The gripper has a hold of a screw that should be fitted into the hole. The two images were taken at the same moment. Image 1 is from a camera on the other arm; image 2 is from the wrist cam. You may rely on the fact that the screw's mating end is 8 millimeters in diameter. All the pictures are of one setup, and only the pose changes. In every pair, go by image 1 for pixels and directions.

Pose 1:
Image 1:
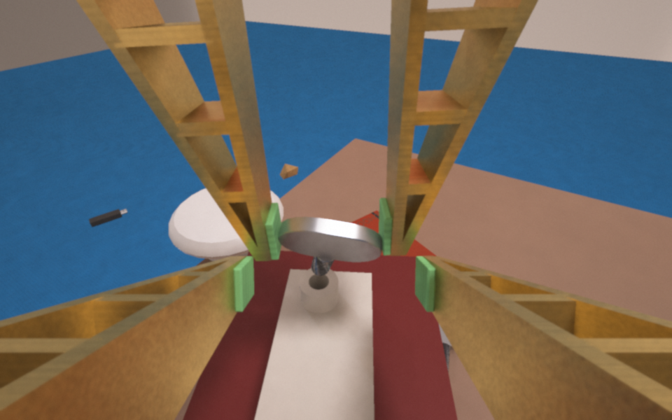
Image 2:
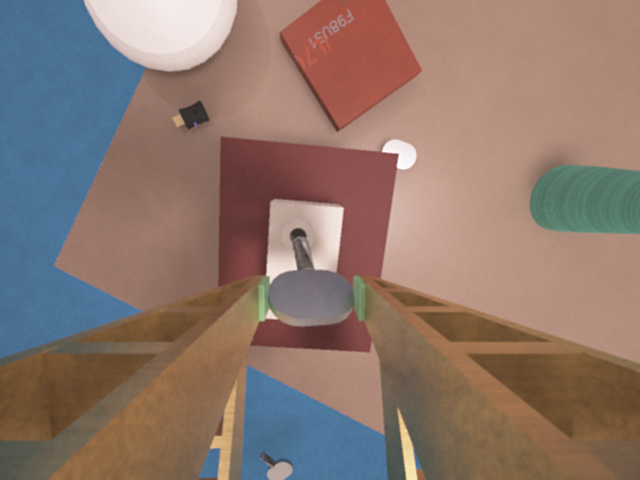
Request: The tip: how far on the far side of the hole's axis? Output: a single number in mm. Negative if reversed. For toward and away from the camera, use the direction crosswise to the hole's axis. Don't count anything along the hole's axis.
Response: -1.0
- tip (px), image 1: (320, 267)
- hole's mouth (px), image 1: (318, 281)

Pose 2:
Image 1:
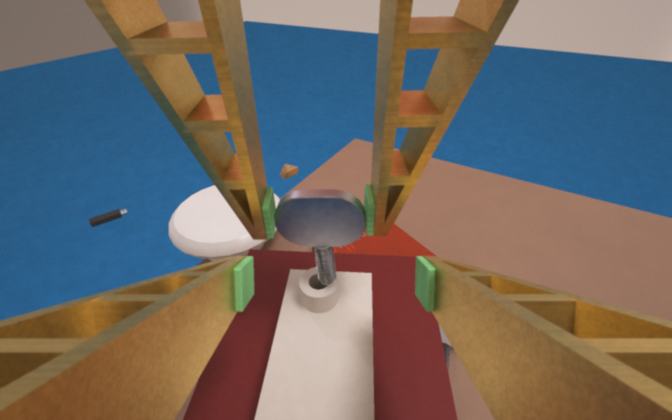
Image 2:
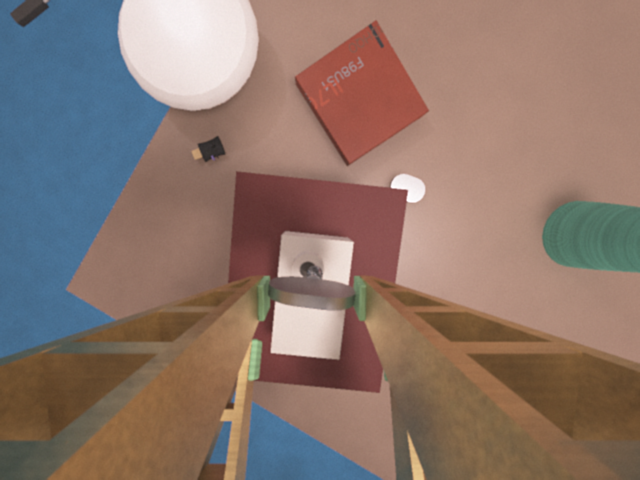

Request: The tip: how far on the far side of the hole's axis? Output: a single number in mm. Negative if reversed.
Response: -0.9
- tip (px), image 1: (327, 278)
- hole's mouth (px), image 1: (318, 281)

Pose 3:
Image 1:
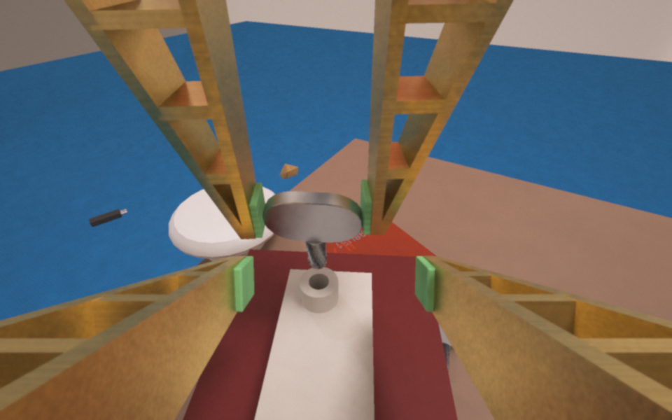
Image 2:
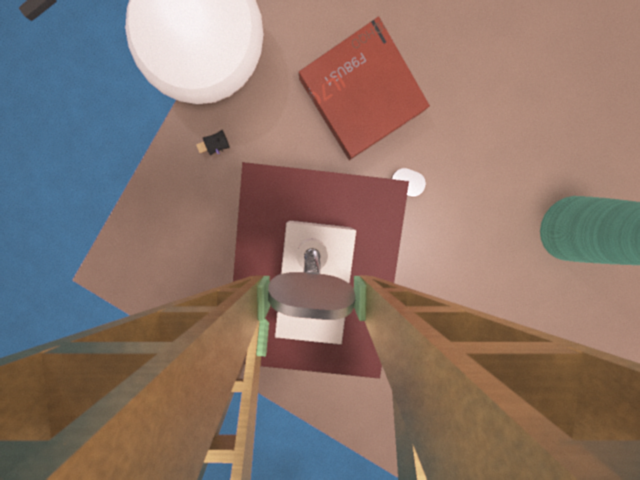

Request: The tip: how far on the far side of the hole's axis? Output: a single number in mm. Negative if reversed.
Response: 2.2
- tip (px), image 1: (317, 261)
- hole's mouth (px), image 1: (318, 281)

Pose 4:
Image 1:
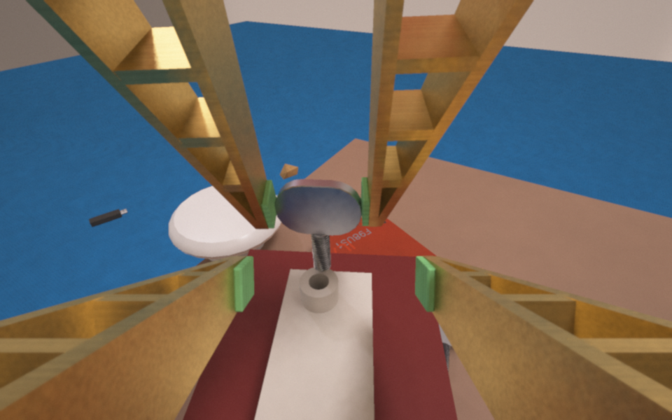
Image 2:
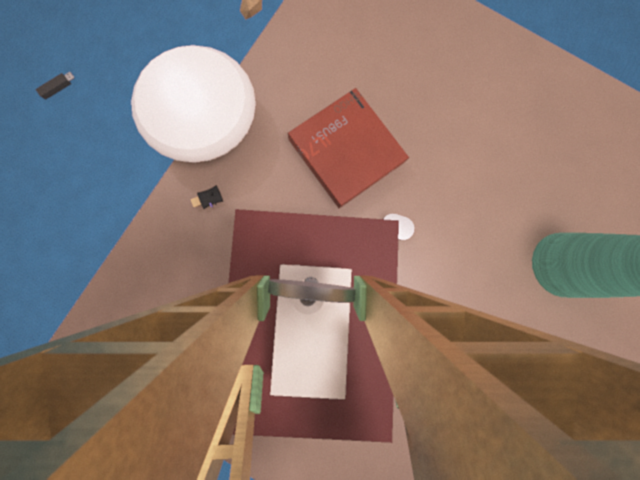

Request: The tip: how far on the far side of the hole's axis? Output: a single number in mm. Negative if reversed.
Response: 7.1
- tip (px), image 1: (322, 265)
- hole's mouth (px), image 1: (318, 281)
